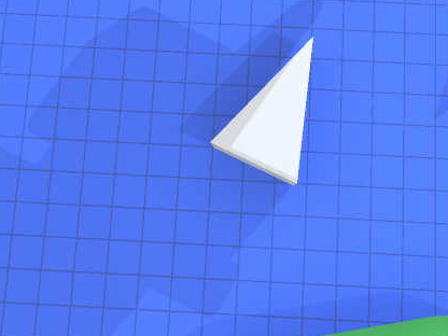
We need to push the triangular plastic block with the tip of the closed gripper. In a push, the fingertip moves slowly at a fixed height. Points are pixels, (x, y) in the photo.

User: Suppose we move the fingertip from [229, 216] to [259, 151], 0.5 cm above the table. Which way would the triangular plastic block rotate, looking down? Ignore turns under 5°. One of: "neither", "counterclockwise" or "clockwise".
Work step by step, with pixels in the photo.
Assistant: In the photo, it goes mostly up.
The center of mass is at [272, 123].
The push's line passes through the center of mass.
Pushing up, through the center of mass, slides it with almost no turn.
Answer: neither
